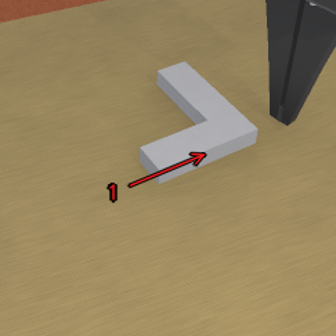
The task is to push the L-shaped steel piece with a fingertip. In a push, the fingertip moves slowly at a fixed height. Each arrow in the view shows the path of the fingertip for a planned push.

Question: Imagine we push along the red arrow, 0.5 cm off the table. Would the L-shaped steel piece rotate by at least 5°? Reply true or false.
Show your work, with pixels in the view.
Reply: The push goes from (130, 185) to (203, 154).
In the view, it goes mostly right.
The center of mass is at (197, 121).
The push's line passes below the center of mass.
Pushing right, below the center of mass, turns it counterclockwise.
Answer: true
